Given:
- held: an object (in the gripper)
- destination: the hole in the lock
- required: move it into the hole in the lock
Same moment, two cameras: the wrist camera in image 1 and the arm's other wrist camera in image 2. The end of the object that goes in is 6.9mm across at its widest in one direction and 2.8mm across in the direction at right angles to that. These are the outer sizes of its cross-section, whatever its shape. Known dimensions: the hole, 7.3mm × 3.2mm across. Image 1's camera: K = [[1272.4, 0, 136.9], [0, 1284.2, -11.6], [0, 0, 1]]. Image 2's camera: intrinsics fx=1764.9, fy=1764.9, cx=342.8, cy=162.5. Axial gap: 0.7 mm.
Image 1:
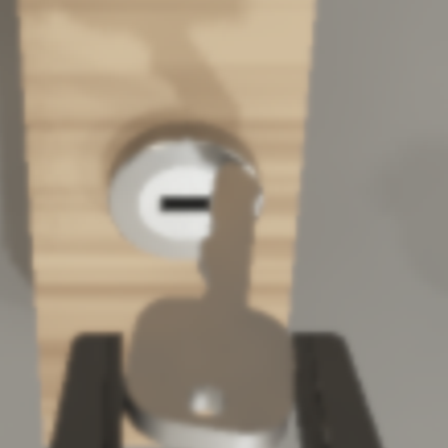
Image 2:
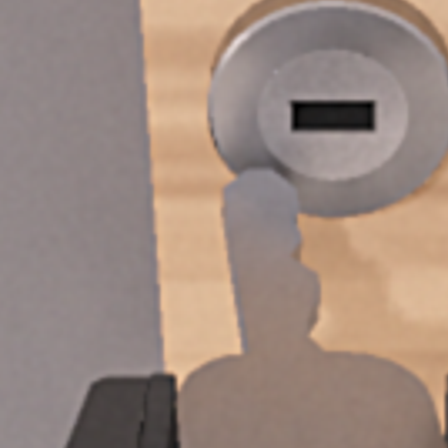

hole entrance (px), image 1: (185,203)
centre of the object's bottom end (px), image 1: (234,171)
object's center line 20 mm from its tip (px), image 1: (221,274)
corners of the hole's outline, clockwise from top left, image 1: (159,194), (212,194), (211,212), (159,212)
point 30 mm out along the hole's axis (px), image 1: (193,372)
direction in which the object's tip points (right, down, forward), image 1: [0.14, -0.51, 0.85]
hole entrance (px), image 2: (332,115)
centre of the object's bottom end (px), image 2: (258,182)
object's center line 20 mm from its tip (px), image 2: (284,319)
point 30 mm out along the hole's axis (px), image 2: (330,325)
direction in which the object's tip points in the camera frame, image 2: [-0.14, -0.52, 0.84]
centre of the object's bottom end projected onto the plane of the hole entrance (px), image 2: (258,178)
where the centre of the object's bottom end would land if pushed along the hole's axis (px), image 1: (234,168)
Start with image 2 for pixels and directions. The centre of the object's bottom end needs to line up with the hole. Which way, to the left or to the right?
right
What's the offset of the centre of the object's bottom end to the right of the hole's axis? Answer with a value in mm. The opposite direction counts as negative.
-6.2
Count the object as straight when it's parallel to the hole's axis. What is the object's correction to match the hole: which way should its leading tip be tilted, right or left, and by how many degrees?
Right, 8.2 degrees
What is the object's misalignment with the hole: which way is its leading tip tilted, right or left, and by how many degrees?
Left, 8.2 degrees
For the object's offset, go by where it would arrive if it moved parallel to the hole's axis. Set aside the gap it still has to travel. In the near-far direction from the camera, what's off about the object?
It's too far from the camera.
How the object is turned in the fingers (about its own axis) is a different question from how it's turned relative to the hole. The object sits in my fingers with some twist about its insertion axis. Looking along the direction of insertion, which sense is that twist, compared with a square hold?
Clockwise
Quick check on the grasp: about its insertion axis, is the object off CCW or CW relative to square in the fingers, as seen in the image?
CW
